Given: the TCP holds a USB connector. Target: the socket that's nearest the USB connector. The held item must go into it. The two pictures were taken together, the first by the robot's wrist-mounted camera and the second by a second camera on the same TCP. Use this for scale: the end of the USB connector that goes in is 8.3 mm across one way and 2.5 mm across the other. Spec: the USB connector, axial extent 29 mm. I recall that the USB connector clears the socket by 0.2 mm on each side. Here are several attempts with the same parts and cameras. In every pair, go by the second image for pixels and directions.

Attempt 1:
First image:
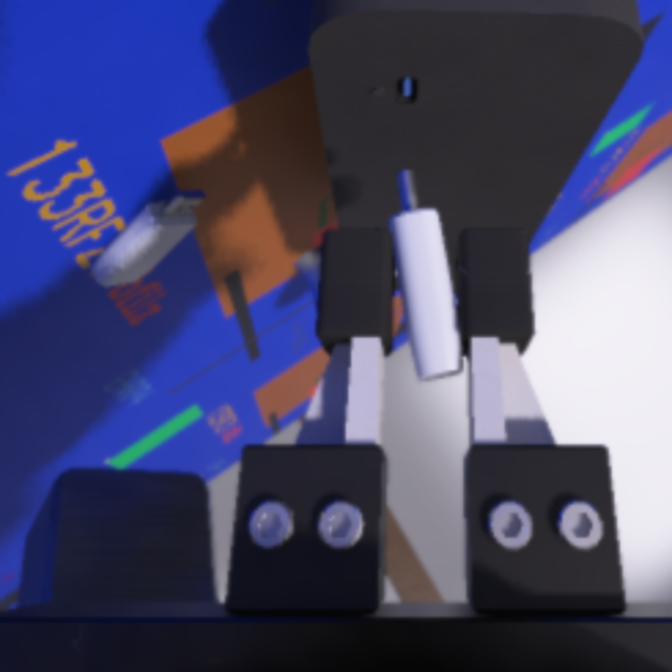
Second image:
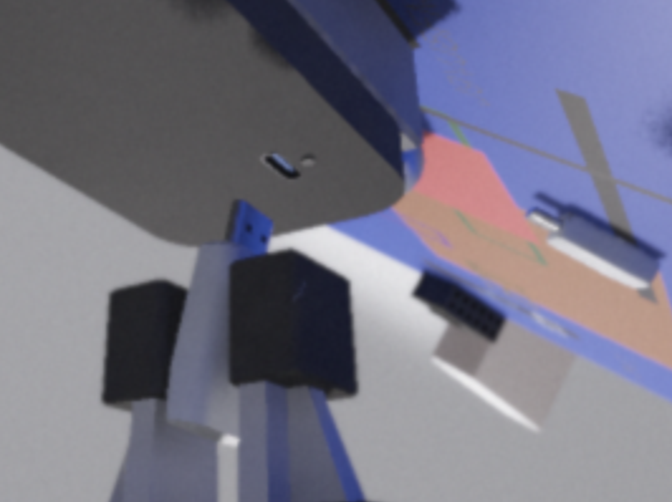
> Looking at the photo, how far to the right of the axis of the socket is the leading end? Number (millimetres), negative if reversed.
-4.2
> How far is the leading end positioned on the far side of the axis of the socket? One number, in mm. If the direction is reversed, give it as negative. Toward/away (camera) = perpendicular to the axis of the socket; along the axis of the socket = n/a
-7.3
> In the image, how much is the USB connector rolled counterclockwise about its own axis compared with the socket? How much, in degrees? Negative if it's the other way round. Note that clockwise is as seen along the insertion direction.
3
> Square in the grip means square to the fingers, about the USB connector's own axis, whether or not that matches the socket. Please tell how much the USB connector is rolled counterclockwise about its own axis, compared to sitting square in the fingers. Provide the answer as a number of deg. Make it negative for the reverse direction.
0
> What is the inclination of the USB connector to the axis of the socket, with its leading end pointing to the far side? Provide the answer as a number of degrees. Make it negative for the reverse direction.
-3
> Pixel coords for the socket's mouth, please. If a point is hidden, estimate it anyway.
[282, 166]

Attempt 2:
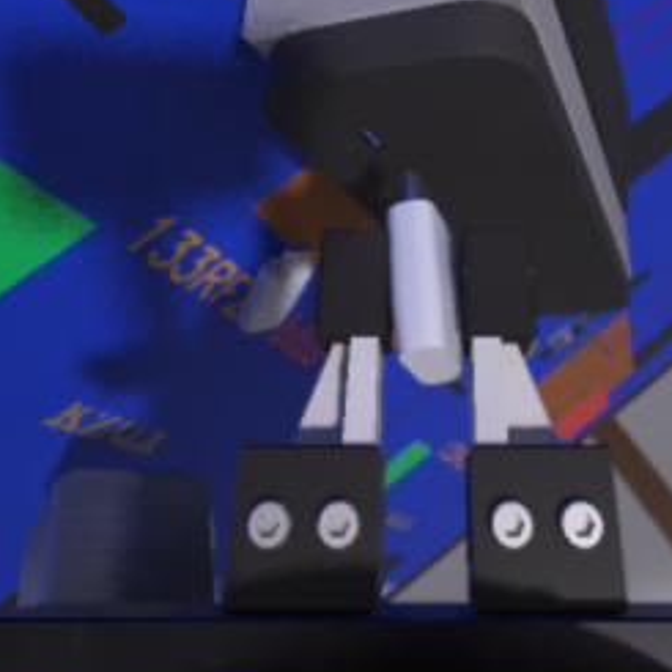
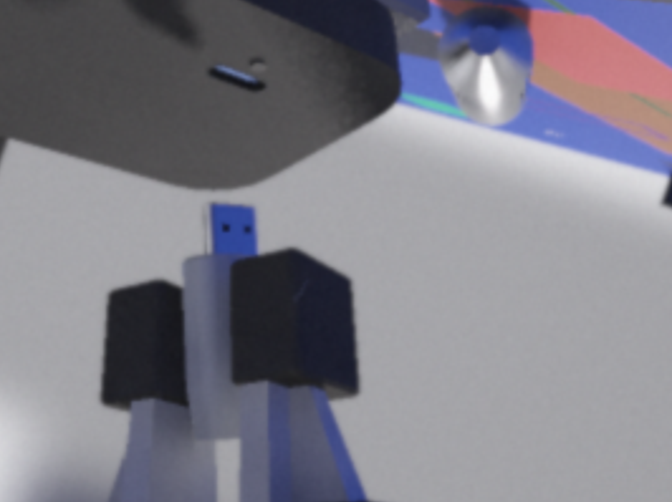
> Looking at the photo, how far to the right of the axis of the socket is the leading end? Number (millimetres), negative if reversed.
-1.4
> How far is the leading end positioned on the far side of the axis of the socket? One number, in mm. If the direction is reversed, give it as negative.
12.7
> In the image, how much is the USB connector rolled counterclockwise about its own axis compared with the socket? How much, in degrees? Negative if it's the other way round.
0
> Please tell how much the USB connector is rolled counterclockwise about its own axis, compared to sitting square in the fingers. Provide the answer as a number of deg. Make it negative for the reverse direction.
19
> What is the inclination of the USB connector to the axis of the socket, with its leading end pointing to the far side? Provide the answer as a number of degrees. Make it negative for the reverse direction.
-13
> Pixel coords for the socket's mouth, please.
[237, 79]
